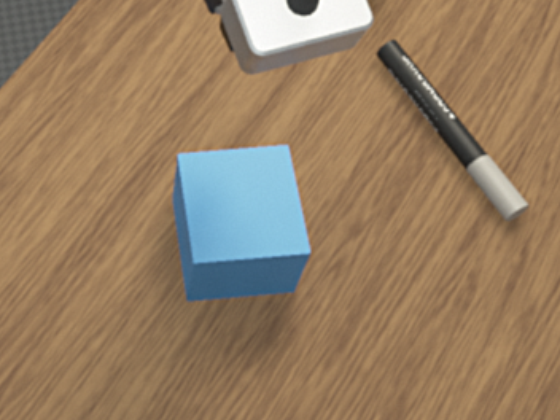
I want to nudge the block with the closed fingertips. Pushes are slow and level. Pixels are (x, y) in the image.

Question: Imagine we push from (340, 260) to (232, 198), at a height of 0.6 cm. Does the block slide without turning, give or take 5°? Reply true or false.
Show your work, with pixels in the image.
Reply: In the image, it goes mostly left.
The center of mass is at (236, 224). Projected to the push's height, it's at (232, 239).
The push's line passes above the center of mass.
Pushing left, above the center of mass, turns it counterclockwise.
Answer: false
